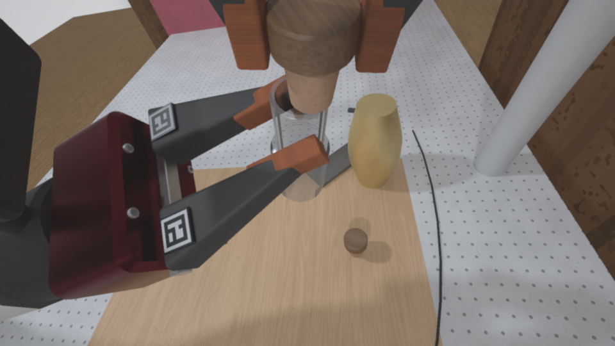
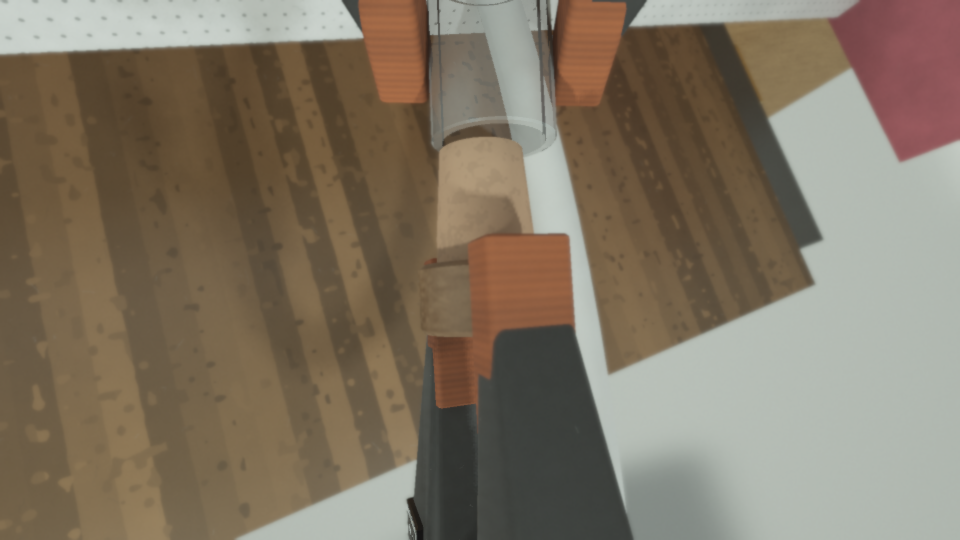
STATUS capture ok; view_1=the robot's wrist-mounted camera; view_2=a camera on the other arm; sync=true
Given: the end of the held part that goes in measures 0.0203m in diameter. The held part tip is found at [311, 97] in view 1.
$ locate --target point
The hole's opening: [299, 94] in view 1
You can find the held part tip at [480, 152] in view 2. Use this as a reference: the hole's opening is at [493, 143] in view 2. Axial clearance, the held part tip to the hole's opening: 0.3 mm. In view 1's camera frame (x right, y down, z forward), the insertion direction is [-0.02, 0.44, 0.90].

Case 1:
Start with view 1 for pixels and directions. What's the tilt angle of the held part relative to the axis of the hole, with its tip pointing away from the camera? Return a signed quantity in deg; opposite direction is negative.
-1
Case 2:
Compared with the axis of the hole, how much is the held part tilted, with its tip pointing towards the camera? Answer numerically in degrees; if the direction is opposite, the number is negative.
1
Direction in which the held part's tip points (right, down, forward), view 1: [-0.01, 0.45, 0.89]
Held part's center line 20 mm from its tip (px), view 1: [312, 55]
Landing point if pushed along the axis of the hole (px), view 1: [311, 97]
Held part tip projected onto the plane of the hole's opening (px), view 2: [480, 151]
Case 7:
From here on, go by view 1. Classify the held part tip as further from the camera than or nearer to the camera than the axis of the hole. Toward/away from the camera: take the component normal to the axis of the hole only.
Nearer
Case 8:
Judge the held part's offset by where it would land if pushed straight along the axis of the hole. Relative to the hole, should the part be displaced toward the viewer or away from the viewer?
Away from the viewer
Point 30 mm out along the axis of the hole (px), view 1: [299, 27]
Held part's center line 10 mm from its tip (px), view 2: [483, 199]
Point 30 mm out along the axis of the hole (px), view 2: [500, 293]
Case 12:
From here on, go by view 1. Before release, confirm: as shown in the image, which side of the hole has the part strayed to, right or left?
Right
